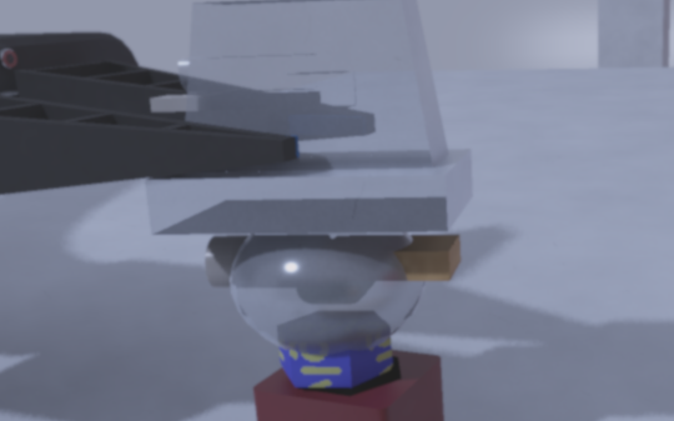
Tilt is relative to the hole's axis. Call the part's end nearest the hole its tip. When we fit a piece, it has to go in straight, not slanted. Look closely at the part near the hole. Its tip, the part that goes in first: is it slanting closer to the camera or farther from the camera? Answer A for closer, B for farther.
A
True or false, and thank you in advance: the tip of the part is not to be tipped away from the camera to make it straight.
False
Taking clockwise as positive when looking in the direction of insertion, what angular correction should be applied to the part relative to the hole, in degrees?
15°
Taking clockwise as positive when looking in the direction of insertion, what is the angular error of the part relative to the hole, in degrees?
-15°
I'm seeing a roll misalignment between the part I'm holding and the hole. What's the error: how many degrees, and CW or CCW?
15° CCW
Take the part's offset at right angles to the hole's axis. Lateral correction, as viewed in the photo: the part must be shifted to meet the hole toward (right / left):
Right
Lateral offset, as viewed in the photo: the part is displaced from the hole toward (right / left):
Left
